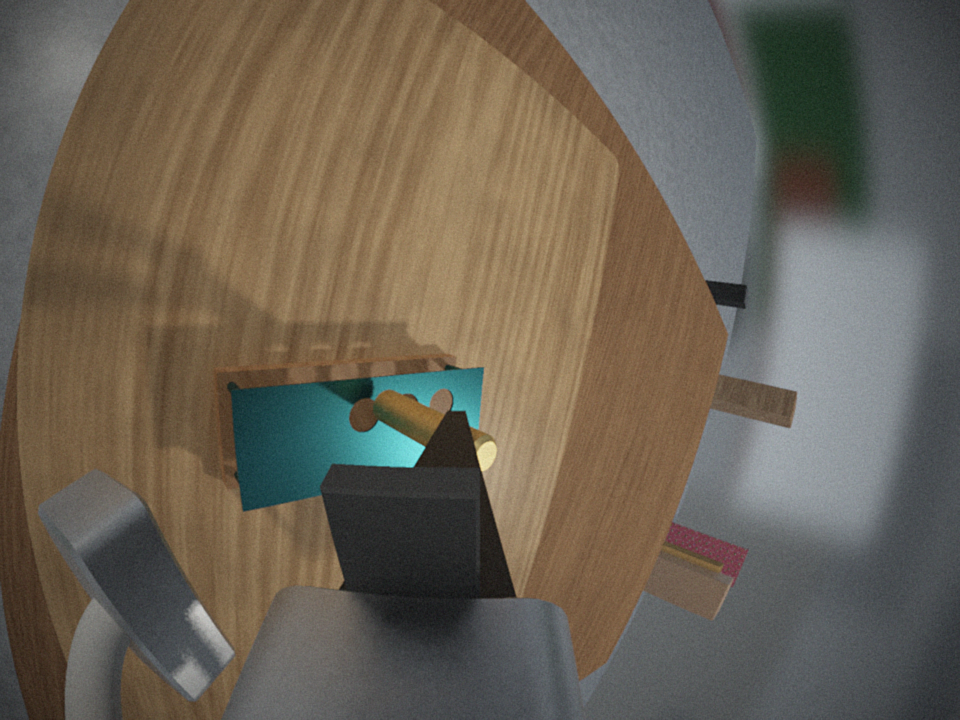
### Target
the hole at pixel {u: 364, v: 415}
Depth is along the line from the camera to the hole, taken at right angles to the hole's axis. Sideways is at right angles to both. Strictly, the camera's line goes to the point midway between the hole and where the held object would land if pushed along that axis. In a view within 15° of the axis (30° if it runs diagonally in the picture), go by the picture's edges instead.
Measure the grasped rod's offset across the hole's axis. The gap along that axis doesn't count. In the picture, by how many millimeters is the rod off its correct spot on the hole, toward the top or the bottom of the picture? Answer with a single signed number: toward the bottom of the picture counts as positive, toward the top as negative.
-9 mm
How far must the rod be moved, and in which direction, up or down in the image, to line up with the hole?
9 mm down
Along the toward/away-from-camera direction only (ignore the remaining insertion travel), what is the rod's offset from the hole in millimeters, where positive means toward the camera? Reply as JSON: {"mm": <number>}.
{"mm": -1}
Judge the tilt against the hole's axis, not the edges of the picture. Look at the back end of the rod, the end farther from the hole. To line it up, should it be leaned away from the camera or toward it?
Toward it
